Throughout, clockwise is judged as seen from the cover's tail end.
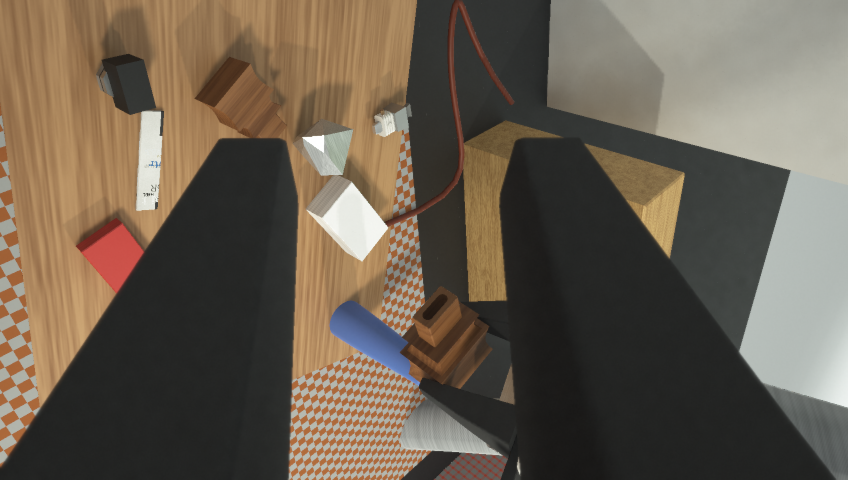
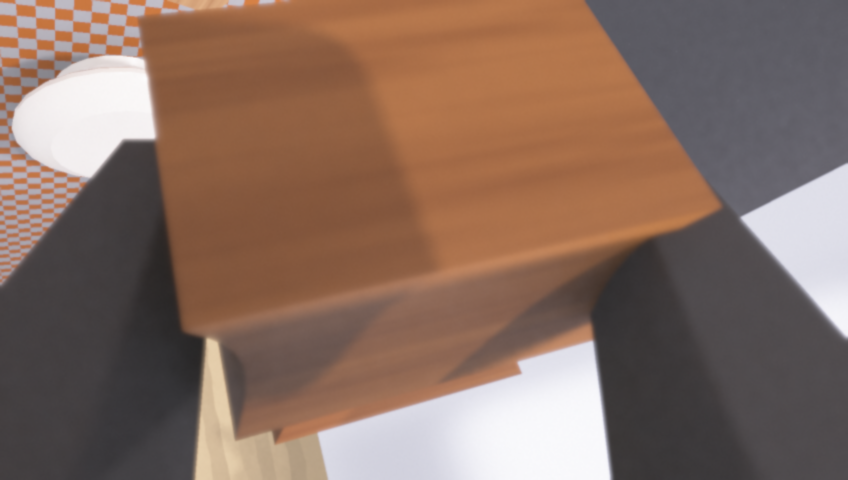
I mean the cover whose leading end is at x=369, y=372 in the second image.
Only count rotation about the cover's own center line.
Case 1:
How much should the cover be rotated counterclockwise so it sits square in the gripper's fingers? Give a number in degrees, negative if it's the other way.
-16

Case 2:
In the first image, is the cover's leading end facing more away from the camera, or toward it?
toward

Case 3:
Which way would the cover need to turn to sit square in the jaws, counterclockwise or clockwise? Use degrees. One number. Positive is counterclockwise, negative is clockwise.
-16
